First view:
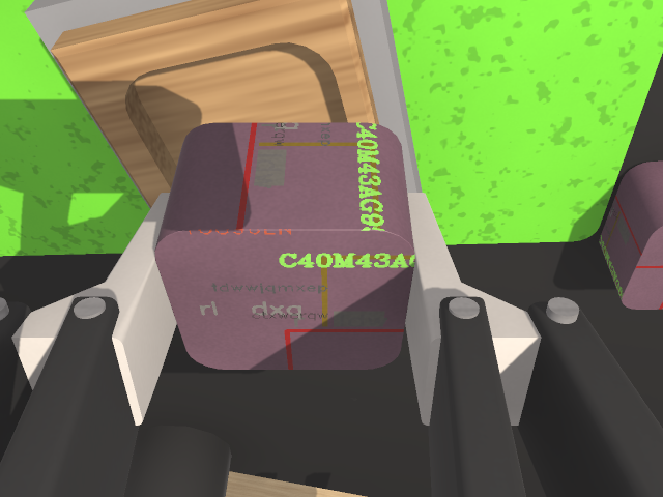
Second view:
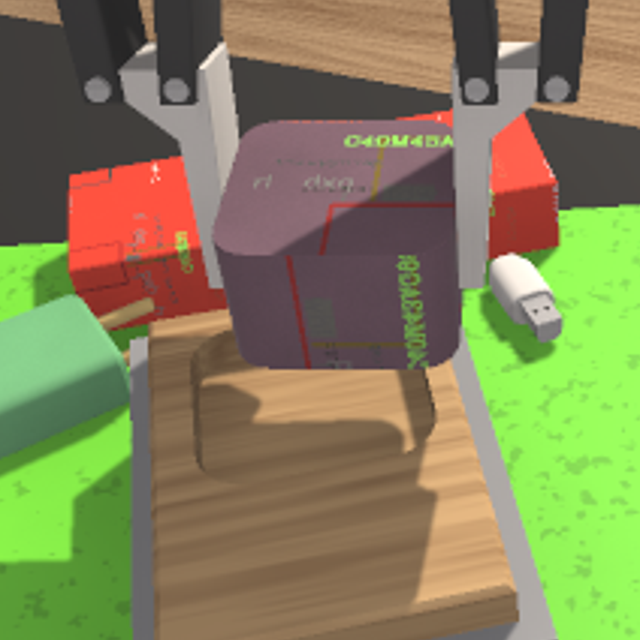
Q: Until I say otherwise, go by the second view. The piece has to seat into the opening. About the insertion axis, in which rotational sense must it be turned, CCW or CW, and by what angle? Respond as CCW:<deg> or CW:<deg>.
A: CCW:14.1

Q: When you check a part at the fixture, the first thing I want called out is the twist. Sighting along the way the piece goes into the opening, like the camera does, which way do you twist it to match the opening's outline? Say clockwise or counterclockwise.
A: counterclockwise

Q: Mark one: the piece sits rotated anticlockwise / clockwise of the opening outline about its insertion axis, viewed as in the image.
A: clockwise

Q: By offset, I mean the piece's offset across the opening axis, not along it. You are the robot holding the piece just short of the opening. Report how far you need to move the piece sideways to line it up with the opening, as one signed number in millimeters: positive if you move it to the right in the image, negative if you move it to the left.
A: -14 mm

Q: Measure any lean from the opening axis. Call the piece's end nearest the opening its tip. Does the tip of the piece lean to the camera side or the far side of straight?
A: It leans to the far side, by 2.0°.

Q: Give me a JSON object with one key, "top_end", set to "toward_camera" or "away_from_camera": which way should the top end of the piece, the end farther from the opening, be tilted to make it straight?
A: {"top_end": "away_from_camera"}
